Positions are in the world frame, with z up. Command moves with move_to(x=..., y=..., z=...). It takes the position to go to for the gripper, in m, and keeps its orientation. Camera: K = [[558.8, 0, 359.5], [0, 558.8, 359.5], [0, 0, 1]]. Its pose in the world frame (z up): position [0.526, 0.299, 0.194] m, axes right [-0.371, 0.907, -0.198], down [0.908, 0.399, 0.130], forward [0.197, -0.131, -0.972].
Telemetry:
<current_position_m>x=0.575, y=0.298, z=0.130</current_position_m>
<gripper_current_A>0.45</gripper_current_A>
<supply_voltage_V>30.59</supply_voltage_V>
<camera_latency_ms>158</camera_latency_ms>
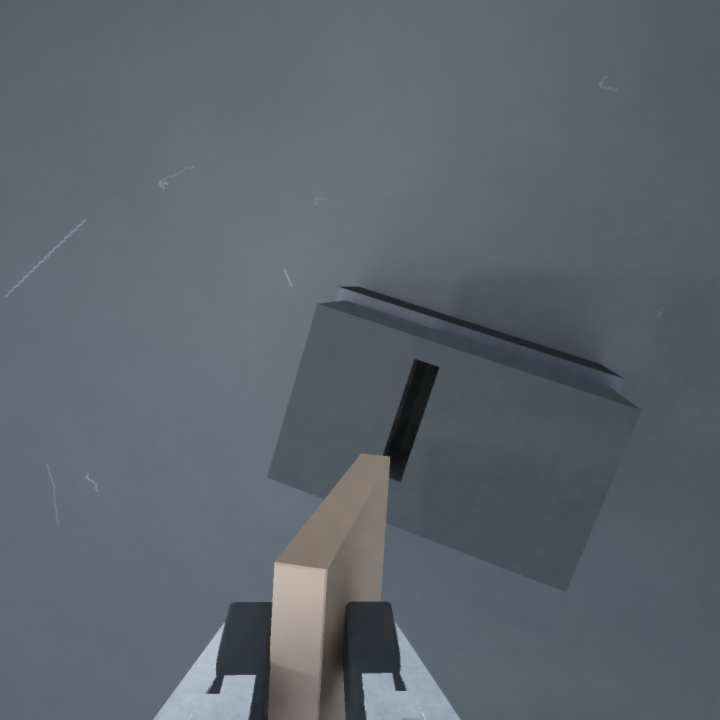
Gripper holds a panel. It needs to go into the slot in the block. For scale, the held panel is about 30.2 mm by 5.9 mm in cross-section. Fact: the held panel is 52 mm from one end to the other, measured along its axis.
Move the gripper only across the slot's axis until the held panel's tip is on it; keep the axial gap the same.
move_to(x=0.559, y=0.296, z=0.130)
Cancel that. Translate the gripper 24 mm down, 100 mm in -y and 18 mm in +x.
move_to(x=0.593, y=0.198, z=0.106)
